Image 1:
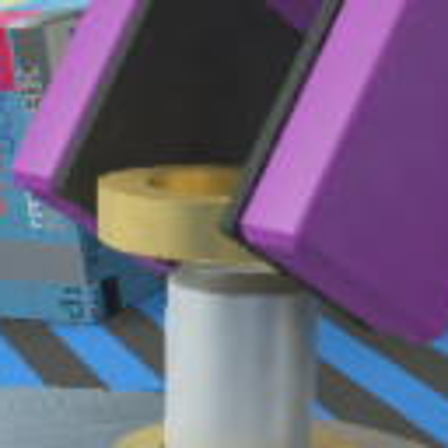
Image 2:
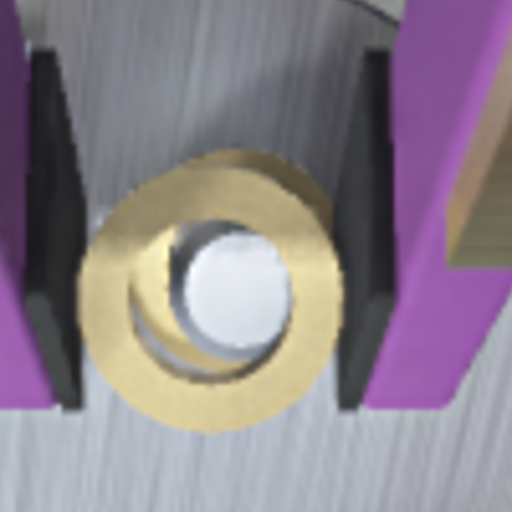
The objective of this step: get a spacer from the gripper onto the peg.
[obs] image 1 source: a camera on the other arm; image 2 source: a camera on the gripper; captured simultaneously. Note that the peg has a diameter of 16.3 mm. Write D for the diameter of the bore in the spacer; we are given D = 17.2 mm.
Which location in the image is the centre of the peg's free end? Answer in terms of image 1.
(244, 262)
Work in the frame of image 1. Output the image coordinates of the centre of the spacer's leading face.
(224, 239)
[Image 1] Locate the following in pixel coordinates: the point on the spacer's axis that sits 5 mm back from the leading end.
(225, 192)
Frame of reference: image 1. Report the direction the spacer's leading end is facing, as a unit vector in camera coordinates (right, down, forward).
[-0.03, 0.94, 0.34]
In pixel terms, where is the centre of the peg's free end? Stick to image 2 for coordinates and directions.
(241, 290)
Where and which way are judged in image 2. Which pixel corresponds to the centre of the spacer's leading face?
(210, 294)
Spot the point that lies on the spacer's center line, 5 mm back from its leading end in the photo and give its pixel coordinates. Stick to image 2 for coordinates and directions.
(210, 302)
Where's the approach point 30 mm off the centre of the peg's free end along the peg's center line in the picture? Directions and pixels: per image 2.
(251, 342)
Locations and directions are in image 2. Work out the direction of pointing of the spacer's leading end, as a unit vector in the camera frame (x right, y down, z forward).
[0.00, -0.35, 0.94]
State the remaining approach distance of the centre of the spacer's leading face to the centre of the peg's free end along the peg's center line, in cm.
0.19 cm
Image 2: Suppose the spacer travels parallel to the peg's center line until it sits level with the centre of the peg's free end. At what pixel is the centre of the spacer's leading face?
(210, 291)
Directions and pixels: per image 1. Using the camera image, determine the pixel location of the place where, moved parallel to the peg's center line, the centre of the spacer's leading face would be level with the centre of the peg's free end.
(223, 257)
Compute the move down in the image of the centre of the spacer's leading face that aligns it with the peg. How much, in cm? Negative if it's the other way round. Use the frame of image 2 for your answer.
0.00
